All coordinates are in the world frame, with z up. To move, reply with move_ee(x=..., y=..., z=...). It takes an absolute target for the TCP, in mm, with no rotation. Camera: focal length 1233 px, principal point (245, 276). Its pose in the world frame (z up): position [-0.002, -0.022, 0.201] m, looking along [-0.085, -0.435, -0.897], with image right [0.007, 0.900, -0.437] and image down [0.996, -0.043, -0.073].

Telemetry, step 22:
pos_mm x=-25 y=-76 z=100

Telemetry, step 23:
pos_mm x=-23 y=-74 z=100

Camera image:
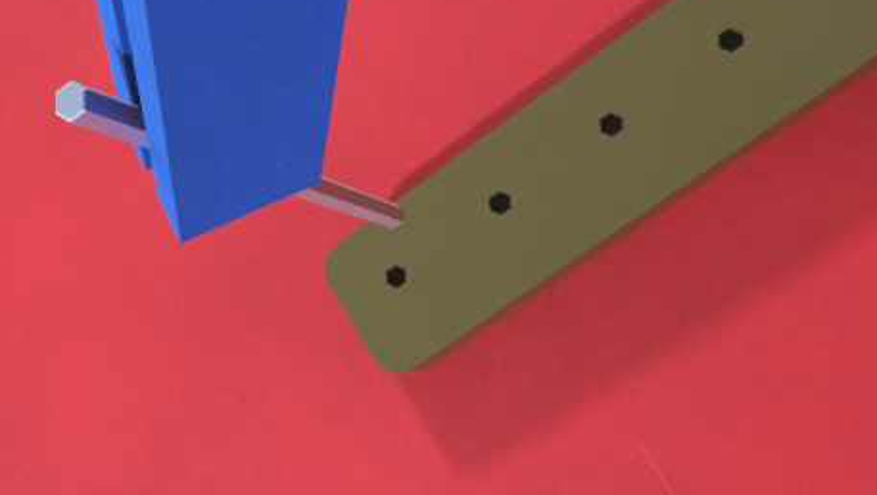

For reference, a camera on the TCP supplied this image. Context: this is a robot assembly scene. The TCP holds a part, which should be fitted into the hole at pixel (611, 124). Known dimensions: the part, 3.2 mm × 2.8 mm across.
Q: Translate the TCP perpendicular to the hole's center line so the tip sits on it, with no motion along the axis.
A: move_ee(x=-41, y=-53, z=100)
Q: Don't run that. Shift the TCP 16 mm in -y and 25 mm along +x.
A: move_ee(x=2, y=-90, z=100)
